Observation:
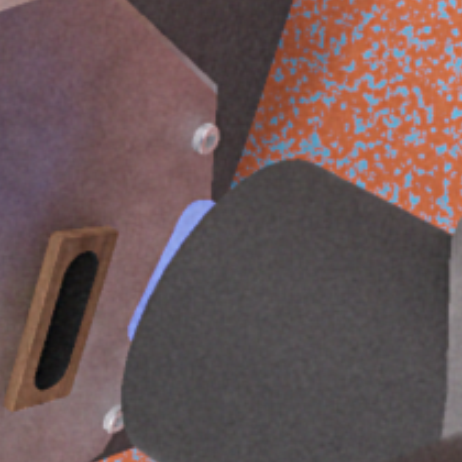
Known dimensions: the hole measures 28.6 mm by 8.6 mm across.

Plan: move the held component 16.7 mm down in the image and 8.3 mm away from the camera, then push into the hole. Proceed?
No. Turn the held component 14 deg counterclockwise, as seen from its tail end. Then make that move, and push it straight in.
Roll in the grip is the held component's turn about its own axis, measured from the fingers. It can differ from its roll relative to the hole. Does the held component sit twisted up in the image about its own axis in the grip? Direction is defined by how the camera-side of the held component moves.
Yes
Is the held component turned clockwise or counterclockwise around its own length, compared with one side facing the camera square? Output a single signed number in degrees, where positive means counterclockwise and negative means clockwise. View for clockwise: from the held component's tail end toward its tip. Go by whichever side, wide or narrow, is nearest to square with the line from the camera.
10
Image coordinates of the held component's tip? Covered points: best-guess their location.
(168, 271)
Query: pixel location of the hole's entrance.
(66, 321)
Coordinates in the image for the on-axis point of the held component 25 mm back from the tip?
(285, 338)
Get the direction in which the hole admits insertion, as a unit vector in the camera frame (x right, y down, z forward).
[-0.84, -0.46, 0.30]
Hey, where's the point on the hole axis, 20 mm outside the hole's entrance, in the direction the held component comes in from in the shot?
(150, 373)
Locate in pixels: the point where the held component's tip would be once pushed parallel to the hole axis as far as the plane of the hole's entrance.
(94, 228)
